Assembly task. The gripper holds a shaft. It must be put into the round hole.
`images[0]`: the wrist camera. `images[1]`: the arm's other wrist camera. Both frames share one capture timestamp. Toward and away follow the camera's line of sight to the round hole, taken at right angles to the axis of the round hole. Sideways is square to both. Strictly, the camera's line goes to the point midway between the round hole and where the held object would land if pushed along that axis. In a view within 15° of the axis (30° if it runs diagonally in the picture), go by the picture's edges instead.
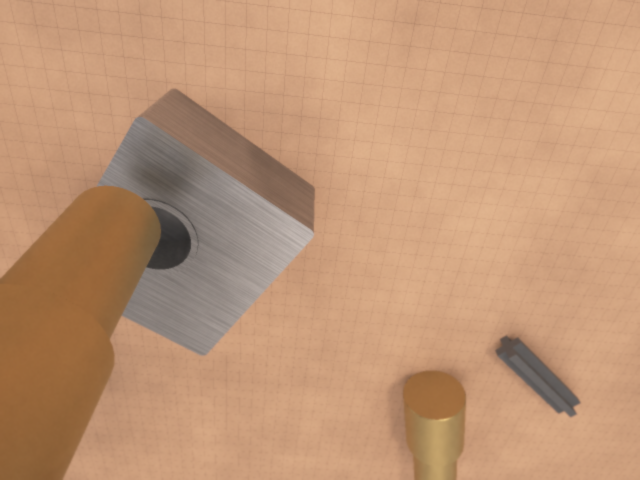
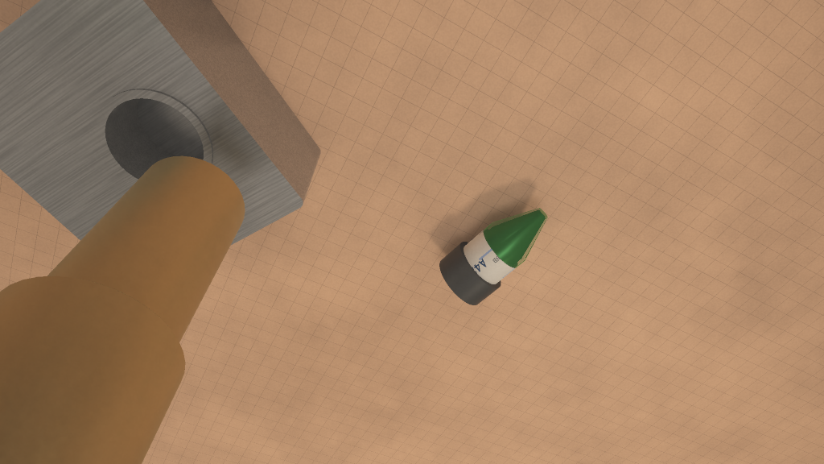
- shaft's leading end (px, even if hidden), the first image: (118, 222)
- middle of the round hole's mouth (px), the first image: (153, 239)
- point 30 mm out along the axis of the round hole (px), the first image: (127, 282)
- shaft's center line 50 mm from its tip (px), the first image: (50, 319)
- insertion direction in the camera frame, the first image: [0.00, -0.53, 0.85]
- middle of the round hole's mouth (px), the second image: (155, 144)
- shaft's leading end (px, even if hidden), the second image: (196, 198)
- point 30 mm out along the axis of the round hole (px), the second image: (110, 187)
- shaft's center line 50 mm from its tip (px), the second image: (113, 315)
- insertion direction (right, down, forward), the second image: [-0.01, -0.54, 0.84]
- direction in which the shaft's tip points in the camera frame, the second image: [0.01, -0.56, 0.83]
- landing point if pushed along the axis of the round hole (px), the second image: (220, 164)
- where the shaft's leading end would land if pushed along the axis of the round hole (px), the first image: (141, 193)
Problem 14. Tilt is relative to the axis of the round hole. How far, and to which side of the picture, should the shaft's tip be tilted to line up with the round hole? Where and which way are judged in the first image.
2° to the right
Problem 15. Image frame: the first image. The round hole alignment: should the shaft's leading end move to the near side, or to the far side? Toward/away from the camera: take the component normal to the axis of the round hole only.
far side
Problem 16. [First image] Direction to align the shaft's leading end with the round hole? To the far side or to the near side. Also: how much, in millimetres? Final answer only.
far side, 16.2 mm
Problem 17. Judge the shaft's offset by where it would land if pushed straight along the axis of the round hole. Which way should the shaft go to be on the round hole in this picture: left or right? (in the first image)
right
